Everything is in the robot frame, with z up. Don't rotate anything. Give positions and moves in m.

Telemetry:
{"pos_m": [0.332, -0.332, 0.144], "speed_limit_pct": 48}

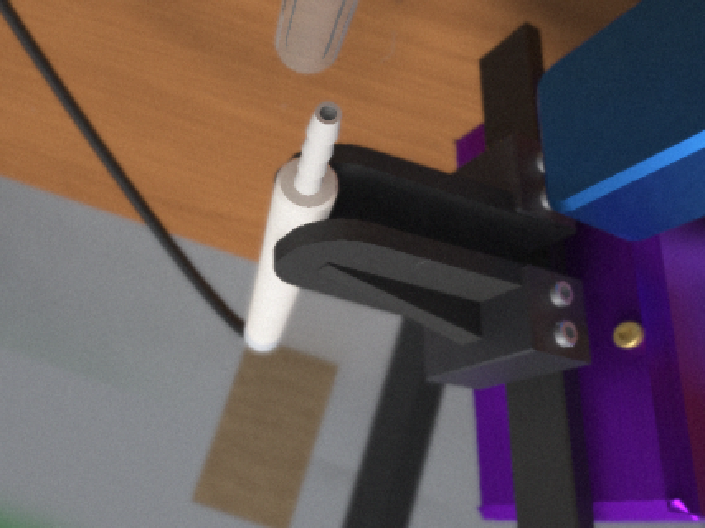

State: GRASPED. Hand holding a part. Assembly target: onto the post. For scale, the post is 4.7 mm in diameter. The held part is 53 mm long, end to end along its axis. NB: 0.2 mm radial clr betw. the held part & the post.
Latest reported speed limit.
48%
